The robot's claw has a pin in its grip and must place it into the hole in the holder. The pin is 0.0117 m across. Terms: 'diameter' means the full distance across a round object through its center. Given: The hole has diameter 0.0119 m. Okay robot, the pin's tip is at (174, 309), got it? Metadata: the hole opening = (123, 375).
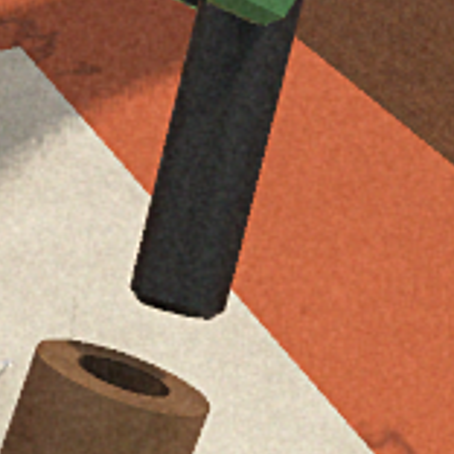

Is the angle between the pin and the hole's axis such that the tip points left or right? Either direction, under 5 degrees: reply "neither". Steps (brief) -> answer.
Tip at (174, 309)
30 mm back along its center line: (236, 58)
If it were straight, that would be at (265, 65)
The difference has a component of 29.4 px left
At about 8.75 px/mm, that's 29.4 / 8.75 = 3.4 mm
Its rear end leans asin(3.4 / 30) = 7° that way, so its tip points right
So: right

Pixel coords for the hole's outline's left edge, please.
(77, 358)

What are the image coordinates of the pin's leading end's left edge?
(137, 300)

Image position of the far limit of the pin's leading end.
(176, 305)

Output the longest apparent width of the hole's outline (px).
99 px

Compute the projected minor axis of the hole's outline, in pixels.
25 px

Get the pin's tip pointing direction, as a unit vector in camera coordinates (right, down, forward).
[-0.23, 0.97, 0.11]

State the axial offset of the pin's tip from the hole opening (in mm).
9.7 mm

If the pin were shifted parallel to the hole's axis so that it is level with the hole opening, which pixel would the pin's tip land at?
(146, 384)

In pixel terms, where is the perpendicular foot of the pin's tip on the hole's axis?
(151, 300)

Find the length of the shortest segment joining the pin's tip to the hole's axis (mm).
2.9 mm
